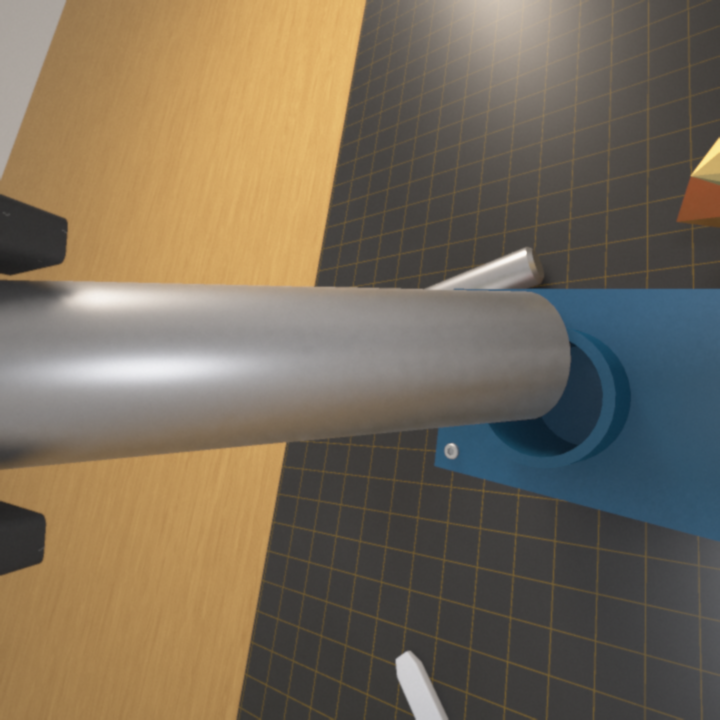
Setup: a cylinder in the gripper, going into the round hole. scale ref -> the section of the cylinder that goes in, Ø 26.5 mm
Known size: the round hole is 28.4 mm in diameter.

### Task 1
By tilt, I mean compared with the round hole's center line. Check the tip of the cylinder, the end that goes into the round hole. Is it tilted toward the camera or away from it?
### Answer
Toward the camera
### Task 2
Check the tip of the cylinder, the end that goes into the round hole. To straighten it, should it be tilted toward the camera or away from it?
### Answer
Away from it
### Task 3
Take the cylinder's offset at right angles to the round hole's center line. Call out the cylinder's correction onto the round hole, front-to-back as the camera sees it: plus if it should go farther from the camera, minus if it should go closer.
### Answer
+1.3 mm
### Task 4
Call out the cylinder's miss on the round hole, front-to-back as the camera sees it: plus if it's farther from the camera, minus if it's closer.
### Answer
-1.3 mm
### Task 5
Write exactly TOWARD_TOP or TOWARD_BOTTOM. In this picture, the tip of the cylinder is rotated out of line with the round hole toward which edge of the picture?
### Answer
TOWARD_TOP
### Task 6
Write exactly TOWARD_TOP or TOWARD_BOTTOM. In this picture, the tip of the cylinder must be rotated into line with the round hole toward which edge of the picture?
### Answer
TOWARD_BOTTOM
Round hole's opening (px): (537, 394)
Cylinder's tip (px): (522, 355)
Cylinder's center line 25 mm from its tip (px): (416, 359)
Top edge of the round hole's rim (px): (542, 333)
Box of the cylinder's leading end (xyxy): [483, 292, 570, 418]
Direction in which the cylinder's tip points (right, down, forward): [0.92, -0.03, 0.39]
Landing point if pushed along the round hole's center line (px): (545, 359)
